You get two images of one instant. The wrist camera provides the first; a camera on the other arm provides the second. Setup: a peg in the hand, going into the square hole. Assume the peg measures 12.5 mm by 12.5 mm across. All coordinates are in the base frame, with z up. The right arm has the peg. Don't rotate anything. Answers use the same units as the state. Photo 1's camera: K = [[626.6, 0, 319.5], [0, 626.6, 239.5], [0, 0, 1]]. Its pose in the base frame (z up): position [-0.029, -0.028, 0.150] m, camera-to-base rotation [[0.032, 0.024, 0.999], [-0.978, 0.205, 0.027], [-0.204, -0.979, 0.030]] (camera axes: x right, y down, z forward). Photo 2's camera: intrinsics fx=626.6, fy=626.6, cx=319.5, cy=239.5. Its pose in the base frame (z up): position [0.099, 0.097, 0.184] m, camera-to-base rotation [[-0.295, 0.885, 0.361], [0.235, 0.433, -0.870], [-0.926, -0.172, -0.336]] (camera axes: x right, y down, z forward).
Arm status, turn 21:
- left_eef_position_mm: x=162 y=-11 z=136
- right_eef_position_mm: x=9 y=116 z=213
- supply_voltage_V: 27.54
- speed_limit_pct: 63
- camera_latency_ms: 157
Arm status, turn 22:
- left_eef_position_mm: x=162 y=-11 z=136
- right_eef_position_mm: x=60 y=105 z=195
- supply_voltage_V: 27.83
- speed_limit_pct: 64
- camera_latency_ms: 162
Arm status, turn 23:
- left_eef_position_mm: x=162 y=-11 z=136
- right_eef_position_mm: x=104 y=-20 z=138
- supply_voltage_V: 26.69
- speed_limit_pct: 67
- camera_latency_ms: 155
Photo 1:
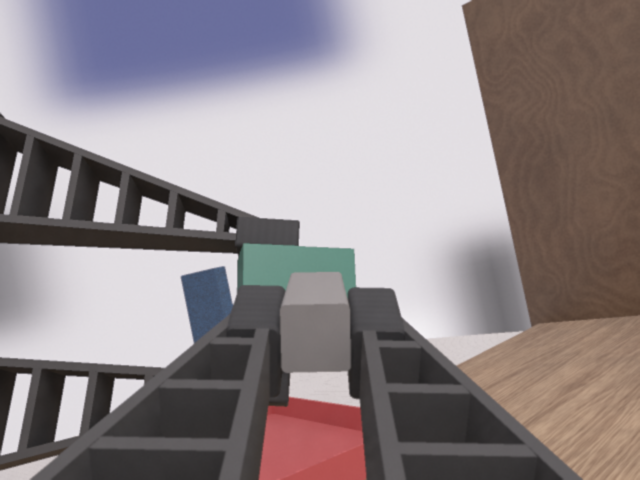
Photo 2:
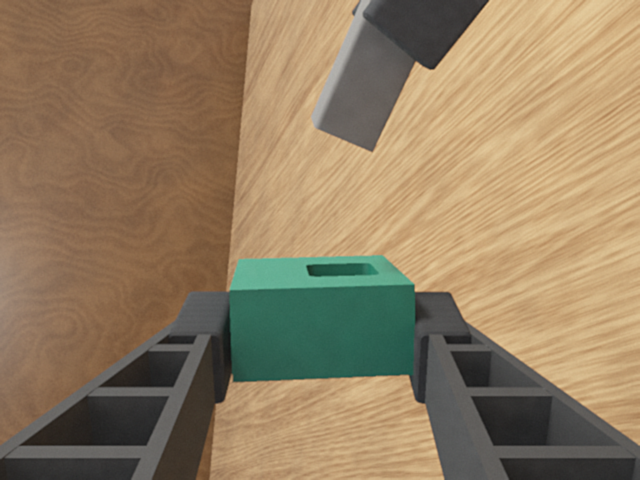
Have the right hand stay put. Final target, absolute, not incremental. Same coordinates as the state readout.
x=104 y=-20 z=138
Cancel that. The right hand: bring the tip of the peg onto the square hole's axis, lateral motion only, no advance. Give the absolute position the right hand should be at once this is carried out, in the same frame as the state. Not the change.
x=105 y=-22 z=138
